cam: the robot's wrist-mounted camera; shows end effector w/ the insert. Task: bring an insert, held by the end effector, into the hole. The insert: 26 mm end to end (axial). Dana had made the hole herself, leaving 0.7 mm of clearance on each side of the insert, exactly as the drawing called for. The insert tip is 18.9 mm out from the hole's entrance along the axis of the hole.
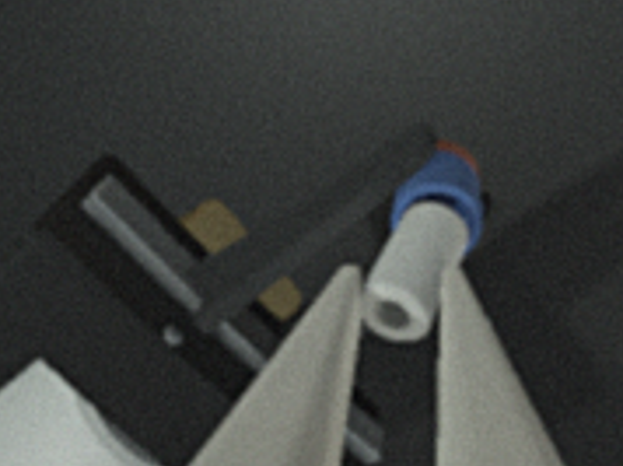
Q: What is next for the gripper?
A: Tilt the insert's back end 16° to the right and 11° toward the viewer, pivoting on its tip. Shift the insert 8.6 mm away from the viewer. Then slide it straight in.
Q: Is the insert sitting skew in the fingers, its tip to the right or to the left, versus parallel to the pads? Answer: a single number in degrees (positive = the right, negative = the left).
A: 17
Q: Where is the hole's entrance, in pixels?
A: (436, 224)
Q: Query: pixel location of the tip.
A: (435, 230)
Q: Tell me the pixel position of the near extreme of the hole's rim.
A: (438, 194)
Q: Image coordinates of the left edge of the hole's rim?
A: (403, 222)
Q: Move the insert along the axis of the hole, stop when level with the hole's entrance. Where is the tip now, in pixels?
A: (436, 191)
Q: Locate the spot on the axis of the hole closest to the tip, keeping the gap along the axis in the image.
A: (435, 266)
